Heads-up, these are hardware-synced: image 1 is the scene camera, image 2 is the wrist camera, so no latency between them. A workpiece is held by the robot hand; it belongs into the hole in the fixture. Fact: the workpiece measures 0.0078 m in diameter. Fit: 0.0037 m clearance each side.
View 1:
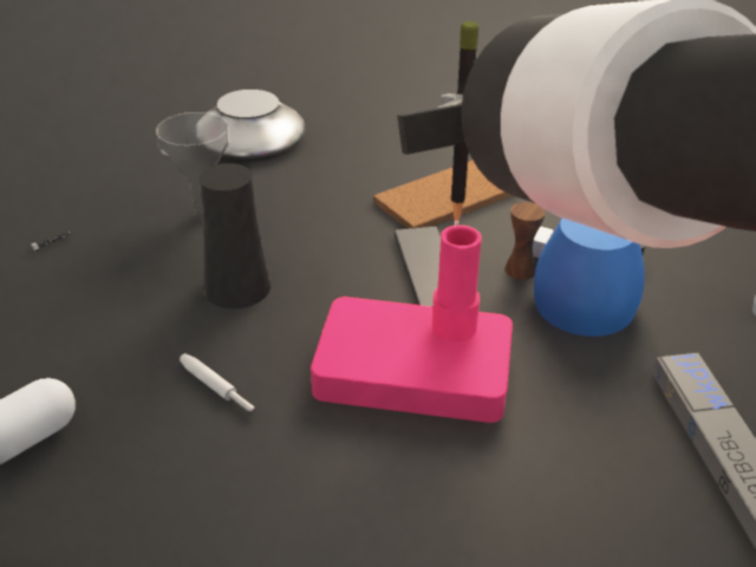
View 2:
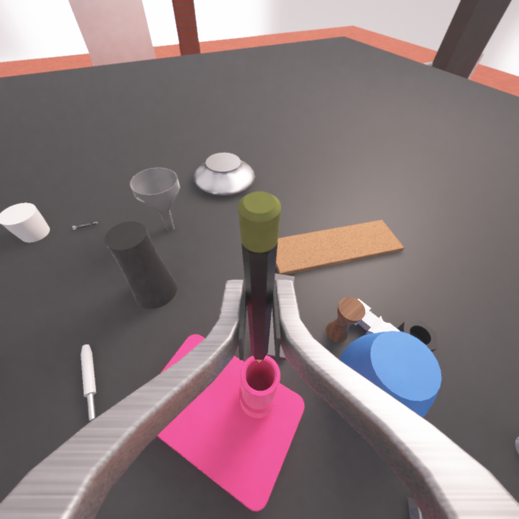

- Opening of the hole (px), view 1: (461, 236)
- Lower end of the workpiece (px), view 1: (456, 226)
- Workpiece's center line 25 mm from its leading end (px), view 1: (459, 184)
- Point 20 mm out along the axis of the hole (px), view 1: (463, 202)
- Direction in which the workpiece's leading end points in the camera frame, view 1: [0.00, 0.76, 0.64]
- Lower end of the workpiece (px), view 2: (259, 361)
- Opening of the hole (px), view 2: (260, 374)
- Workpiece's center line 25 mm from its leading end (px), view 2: (259, 346)
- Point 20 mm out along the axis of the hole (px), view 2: (261, 362)
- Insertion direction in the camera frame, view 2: [-0.03, 0.62, 0.78]
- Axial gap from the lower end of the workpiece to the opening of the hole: 3 mm
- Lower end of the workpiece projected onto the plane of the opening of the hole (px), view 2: (259, 363)
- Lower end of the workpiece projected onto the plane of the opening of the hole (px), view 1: (455, 230)
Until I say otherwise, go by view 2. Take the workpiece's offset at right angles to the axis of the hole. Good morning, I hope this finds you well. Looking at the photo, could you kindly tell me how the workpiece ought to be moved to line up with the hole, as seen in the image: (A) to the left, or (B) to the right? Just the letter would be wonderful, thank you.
B
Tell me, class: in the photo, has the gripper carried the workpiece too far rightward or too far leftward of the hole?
It has carried it too far leftward.
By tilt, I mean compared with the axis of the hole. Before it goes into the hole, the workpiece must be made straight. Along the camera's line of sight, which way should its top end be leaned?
Away from the camera
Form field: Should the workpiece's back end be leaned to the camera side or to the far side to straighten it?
The back end should be leaned 2.7° to the far side.
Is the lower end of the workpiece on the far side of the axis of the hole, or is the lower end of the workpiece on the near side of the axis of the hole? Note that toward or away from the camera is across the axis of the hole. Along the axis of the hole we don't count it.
Far side
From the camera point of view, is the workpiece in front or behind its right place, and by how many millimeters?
Behind, 5 mm
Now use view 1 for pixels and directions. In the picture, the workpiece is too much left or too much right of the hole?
Too much left
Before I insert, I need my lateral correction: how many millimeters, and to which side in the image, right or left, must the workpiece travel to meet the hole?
3 mm, right
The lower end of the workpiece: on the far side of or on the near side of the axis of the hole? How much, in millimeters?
5 mm to the far side
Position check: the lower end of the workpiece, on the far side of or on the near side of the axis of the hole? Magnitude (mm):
5 mm to the far side
